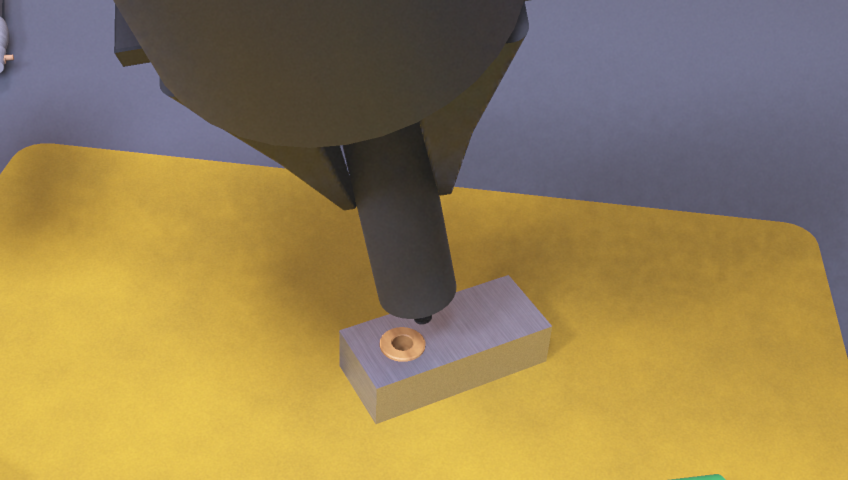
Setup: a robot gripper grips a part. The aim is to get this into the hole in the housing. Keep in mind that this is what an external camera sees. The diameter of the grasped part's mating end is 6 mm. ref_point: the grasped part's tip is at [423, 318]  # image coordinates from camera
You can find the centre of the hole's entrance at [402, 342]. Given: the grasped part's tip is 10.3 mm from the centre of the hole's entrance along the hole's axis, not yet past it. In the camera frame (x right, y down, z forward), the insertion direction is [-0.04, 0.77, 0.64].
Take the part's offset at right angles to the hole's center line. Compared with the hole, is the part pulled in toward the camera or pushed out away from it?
Pushed out
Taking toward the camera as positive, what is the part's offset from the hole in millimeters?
-0.7 mm
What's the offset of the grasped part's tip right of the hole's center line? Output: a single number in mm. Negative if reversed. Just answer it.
6.1
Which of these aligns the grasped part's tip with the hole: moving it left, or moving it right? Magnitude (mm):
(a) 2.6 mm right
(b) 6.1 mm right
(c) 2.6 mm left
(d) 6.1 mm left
d
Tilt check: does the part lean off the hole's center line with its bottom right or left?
right
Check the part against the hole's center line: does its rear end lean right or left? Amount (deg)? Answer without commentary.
left, 11°
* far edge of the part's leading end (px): [423, 312]
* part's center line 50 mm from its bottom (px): [396, 191]
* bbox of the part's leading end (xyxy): [414, 312, 432, 324]
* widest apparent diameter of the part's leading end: 19 px
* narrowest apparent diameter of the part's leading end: 12 px
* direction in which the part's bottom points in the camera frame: [0.15, 0.76, 0.63]
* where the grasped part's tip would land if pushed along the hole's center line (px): [421, 341]
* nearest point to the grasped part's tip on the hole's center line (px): [403, 319]
